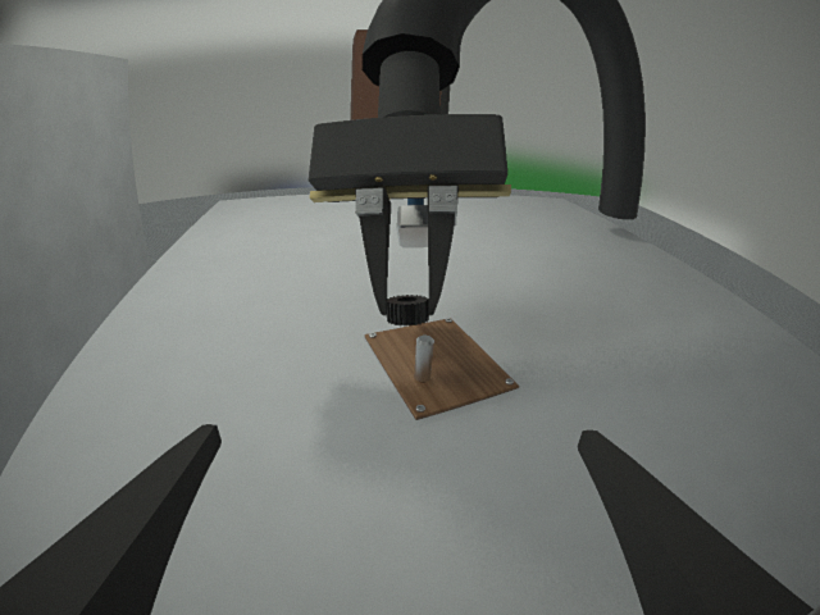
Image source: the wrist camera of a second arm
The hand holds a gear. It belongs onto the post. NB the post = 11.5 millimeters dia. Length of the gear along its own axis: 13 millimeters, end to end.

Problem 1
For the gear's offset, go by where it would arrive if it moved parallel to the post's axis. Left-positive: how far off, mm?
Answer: 11.9 mm

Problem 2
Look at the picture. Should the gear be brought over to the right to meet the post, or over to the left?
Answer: right

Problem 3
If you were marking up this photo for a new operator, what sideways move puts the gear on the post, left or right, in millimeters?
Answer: Right, 11.9 mm

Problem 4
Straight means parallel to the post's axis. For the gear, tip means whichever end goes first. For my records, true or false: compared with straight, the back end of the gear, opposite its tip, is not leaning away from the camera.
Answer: False

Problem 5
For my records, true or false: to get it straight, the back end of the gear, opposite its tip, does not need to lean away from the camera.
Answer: True

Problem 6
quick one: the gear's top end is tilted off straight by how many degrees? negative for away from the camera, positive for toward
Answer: -14°

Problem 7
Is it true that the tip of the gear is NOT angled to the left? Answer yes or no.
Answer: yes

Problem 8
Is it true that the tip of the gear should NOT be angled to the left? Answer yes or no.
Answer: no

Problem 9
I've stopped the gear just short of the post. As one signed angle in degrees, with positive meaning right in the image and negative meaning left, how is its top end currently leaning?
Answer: -5°
